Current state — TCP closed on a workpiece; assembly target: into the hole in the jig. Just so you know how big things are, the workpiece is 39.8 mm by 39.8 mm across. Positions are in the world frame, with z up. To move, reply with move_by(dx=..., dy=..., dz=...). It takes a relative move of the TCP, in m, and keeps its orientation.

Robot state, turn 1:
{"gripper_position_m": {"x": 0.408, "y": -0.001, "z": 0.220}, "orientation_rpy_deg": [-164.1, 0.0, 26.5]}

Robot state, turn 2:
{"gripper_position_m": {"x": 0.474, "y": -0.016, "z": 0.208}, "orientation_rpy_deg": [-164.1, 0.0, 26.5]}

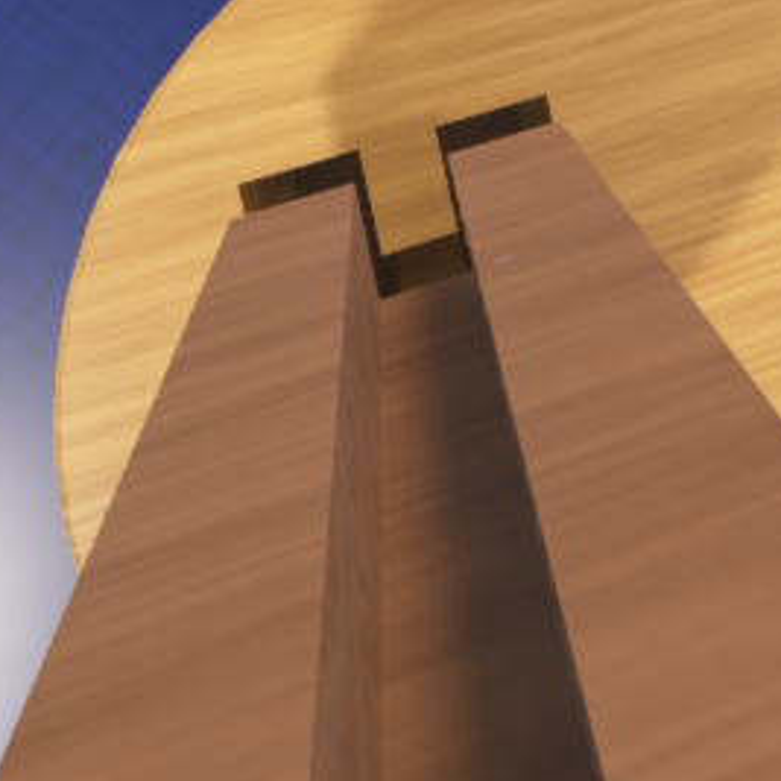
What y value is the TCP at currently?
-0.016
